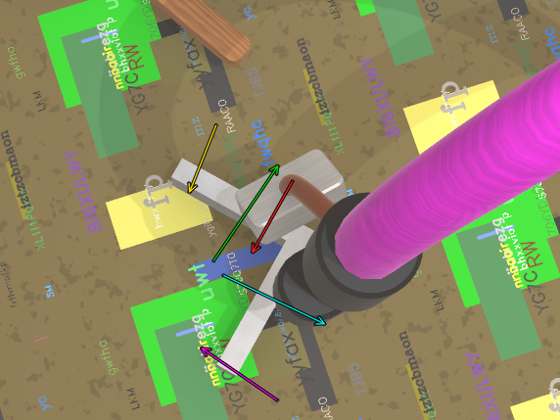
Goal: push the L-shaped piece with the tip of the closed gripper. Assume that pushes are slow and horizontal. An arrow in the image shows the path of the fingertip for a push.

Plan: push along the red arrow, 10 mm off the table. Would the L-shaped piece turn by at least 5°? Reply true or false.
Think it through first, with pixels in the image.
The push goes from [292, 181] to [252, 252].
In the image, it goes mostly down.
The center of mass is at [251, 256].
The push's line passes through the center of mass.
Pushing down, through the center of mass, slides it with almost no turn.
Answer: false
